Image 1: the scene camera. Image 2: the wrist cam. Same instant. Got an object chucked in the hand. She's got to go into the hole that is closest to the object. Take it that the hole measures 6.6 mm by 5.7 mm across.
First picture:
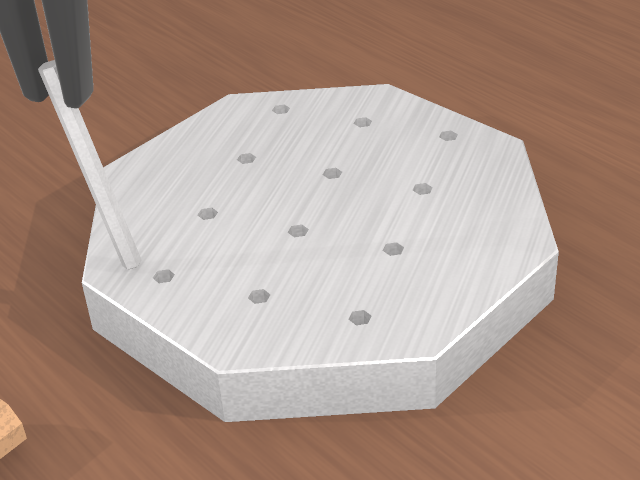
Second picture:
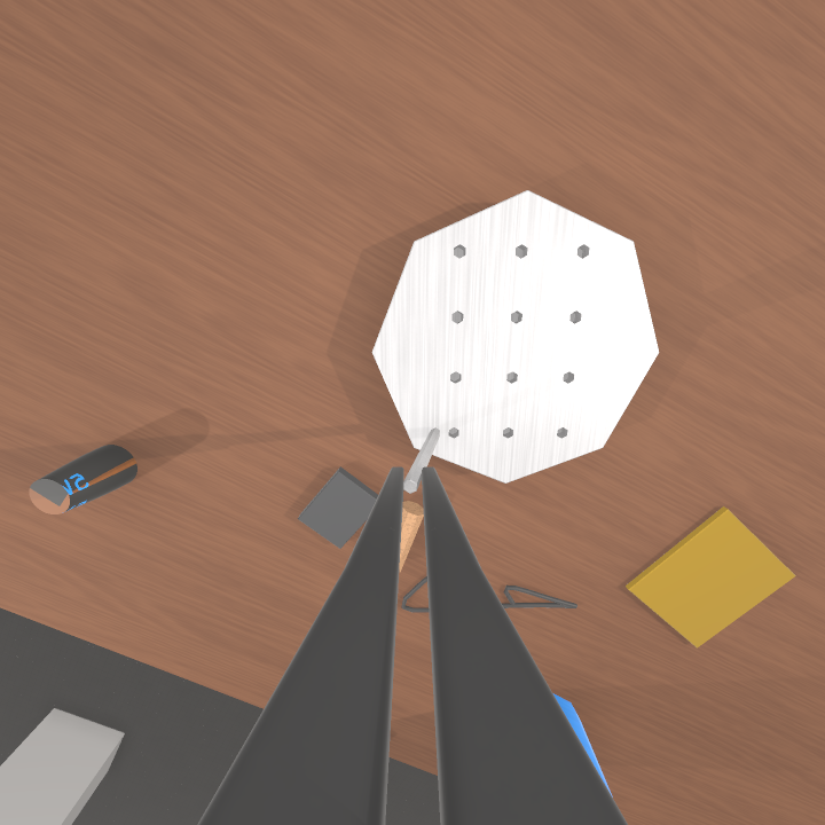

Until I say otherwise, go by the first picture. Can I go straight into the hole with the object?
Not yet. Tilt the object's back end 10° to the right and 7° toward the viewer, pivoting on its leading end. Move the object 8 mm to the right and 6 mm toward the viewer. Then guide it straight in.
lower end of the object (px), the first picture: (132, 264)
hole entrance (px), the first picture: (163, 276)
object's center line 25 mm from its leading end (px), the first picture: (103, 194)
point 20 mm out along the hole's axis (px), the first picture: (154, 222)
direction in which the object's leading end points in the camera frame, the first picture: [0.24, 0.80, 0.55]
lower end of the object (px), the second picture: (435, 432)
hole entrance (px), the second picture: (453, 432)
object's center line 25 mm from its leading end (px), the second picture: (428, 448)
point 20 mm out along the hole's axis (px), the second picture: (458, 445)
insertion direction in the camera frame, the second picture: [0.00, -0.26, 0.97]
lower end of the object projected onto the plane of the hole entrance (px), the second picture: (435, 431)
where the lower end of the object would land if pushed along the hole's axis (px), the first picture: (133, 268)
